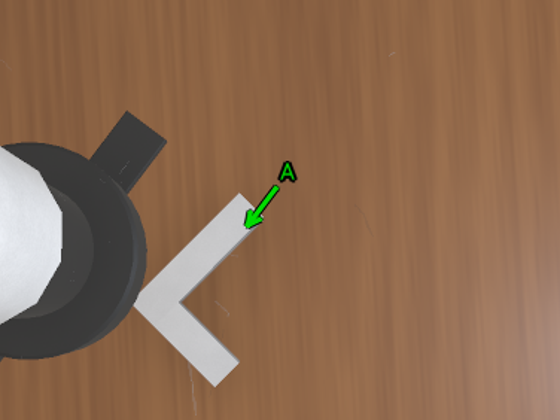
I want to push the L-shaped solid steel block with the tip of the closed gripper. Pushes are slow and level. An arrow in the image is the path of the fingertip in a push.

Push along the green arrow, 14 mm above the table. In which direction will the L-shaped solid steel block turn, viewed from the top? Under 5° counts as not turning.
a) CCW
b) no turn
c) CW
b
